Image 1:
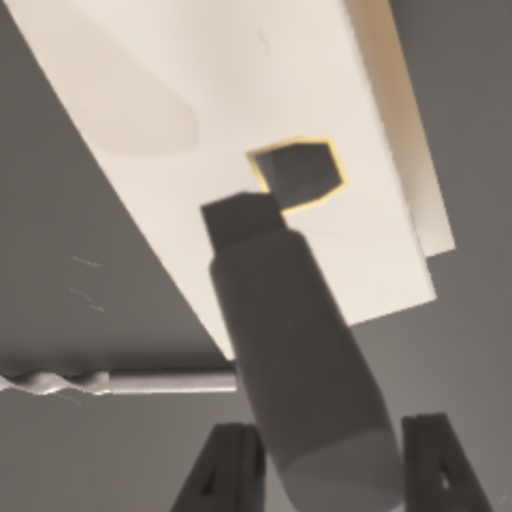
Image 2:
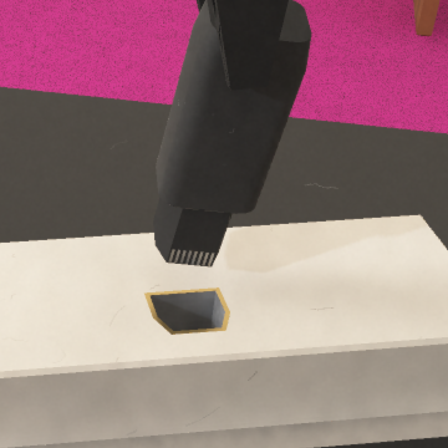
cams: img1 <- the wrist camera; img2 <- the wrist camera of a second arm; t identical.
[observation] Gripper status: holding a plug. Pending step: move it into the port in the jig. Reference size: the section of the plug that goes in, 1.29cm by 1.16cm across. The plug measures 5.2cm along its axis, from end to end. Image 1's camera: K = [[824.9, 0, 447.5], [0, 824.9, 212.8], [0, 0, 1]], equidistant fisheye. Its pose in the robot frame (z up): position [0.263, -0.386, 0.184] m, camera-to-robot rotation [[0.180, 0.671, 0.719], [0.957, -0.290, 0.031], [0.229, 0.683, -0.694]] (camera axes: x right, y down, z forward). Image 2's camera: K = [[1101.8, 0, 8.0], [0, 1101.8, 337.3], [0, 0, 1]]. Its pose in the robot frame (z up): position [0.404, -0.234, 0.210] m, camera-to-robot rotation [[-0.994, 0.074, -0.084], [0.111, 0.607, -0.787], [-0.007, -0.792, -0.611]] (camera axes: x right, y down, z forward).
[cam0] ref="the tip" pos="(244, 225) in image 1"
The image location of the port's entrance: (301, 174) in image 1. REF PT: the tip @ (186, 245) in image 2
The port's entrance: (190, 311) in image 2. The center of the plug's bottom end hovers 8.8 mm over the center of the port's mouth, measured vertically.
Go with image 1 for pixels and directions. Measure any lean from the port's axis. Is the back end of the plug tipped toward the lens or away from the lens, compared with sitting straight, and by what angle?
Toward the lens, 8.1°
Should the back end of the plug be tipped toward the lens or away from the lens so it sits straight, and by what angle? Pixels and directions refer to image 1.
Away from the lens, 8.1°
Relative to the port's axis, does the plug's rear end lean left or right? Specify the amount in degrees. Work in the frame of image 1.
Right, 10.0°
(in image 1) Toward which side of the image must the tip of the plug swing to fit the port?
Right
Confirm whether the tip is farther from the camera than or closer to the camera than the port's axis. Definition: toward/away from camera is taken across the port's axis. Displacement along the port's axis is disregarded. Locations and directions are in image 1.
Farther
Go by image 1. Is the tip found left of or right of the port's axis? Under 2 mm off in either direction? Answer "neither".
Left
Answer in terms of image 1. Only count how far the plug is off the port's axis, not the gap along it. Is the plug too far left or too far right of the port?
left
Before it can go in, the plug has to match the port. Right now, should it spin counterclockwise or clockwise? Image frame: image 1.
counterclockwise
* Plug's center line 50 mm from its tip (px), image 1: (343, 472)
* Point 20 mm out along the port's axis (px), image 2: (200, 223)
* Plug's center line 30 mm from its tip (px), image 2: (224, 124)
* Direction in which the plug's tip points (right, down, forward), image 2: [-0.11, 0.66, 0.75]
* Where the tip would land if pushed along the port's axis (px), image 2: (182, 281)
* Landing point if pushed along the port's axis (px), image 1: (241, 188)
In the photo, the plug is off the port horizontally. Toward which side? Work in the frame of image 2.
The left side
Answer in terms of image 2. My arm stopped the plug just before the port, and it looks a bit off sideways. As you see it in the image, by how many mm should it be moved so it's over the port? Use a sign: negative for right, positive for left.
-2.1 mm
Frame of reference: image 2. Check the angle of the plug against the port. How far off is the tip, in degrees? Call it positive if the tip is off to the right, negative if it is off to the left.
-8.5°
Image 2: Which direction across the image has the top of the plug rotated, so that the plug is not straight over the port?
Right
